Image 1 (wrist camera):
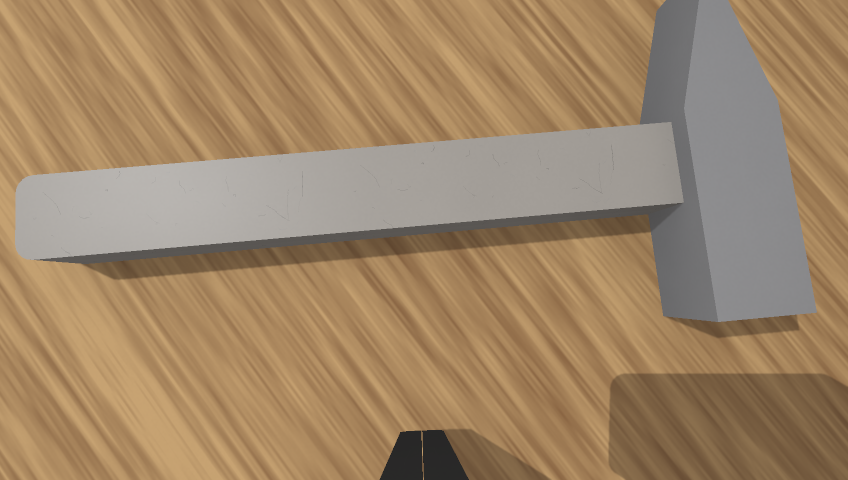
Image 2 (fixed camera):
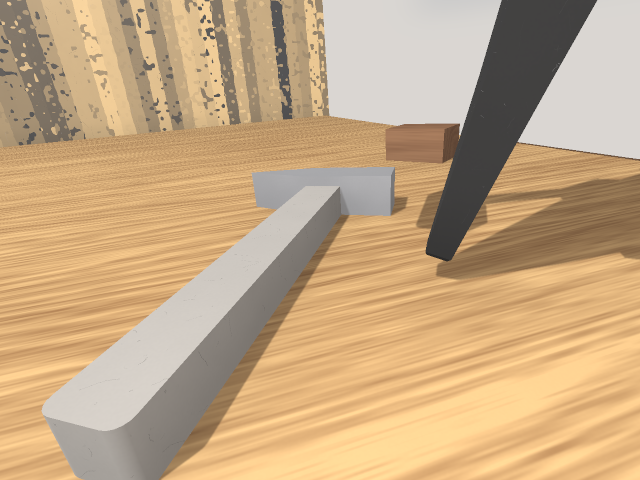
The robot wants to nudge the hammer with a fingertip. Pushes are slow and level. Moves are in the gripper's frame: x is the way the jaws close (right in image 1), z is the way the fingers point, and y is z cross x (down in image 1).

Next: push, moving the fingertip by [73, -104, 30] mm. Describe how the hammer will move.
It slides, and turns clockwise by about 65° (seen from above).
